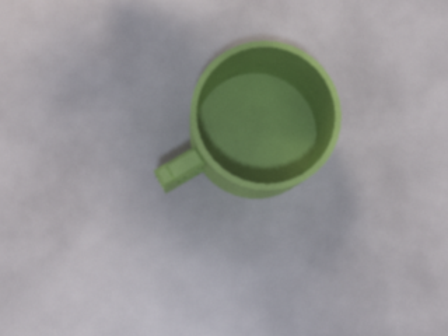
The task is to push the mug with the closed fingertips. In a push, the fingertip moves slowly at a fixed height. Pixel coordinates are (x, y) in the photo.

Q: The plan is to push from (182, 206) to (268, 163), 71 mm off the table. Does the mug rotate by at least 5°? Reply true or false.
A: true
